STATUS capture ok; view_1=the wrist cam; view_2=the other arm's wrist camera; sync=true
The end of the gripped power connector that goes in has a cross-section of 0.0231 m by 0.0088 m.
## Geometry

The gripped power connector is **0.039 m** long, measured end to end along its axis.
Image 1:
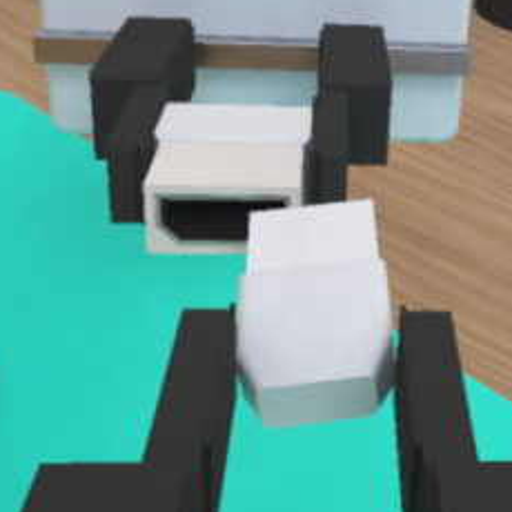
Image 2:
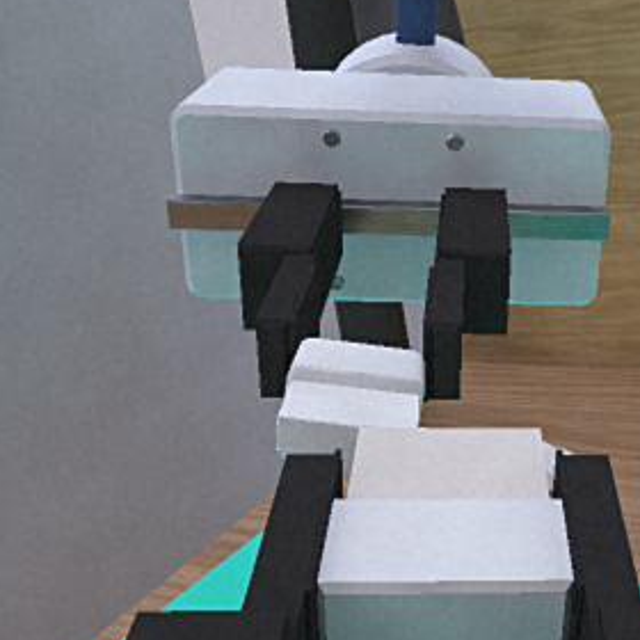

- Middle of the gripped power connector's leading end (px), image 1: (314, 221)
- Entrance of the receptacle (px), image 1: (223, 220)
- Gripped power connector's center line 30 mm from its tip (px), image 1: (317, 352)
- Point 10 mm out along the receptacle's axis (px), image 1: (216, 249)
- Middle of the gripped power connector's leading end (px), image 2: (344, 449)
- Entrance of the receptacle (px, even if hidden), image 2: (449, 465)
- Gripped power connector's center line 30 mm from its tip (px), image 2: (357, 383)
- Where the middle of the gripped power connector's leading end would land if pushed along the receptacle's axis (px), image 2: (342, 458)
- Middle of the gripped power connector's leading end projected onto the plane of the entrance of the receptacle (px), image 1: (314, 214)
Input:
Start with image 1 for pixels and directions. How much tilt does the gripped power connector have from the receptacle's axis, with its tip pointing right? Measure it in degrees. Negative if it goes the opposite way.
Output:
-4
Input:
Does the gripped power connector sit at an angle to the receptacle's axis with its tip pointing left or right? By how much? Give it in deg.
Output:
Left, 4 degrees
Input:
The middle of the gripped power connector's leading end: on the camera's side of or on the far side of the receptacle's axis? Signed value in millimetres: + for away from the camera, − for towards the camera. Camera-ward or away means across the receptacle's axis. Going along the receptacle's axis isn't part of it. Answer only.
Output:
-3.2
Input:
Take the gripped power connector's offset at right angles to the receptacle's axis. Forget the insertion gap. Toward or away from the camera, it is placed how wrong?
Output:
Too much toward the camera
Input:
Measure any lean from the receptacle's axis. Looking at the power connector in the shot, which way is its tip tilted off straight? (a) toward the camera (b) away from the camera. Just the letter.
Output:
a
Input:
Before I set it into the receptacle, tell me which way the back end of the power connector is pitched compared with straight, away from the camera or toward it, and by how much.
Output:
Away from the camera by 12°
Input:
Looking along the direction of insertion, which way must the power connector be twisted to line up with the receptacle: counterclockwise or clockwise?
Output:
clockwise
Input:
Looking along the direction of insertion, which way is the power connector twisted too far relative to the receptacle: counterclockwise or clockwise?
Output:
counterclockwise
